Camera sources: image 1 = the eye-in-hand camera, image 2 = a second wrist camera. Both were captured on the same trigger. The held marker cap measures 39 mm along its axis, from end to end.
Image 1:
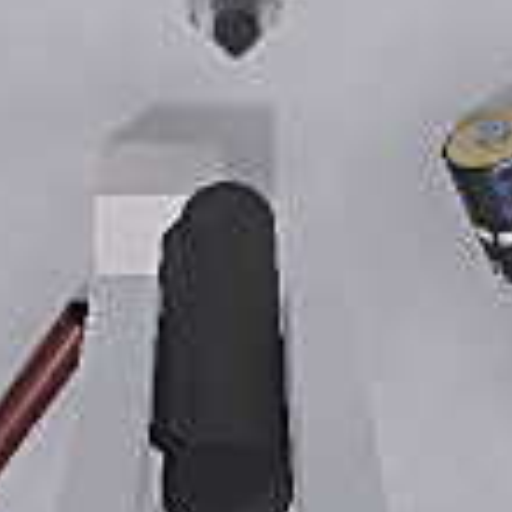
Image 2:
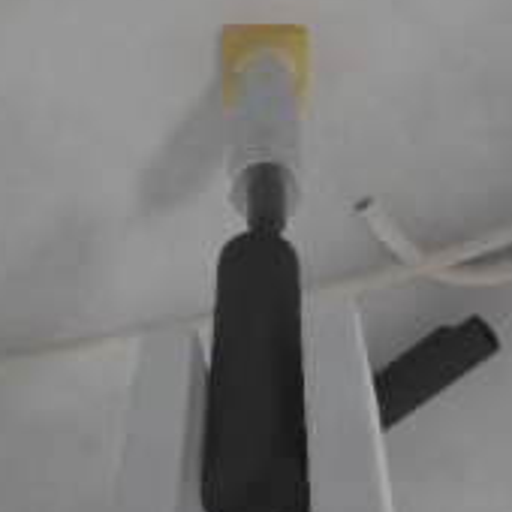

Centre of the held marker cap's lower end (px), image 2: (258, 263)
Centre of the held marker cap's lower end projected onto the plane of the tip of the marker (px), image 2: (258, 182)
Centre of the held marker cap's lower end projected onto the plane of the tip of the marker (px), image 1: (226, 134)
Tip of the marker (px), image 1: (236, 50)
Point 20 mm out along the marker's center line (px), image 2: (268, 328)
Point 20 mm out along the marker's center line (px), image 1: (238, 123)
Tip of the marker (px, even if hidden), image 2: (267, 246)
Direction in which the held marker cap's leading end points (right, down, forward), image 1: [0.00, -0.40, 0.92]
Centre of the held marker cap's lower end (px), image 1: (226, 222)
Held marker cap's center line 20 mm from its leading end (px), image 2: (257, 363)
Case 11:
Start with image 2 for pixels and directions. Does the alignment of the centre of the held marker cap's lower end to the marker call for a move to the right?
Yes
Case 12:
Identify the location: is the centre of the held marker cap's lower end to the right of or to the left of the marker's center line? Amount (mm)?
Left, 1 mm
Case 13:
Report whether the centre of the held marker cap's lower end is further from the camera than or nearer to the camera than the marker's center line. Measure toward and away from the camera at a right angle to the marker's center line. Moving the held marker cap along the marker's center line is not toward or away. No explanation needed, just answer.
Nearer
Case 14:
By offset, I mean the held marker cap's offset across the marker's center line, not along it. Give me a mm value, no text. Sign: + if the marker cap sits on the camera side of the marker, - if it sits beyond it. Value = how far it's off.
11
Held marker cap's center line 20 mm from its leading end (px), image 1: (226, 336)
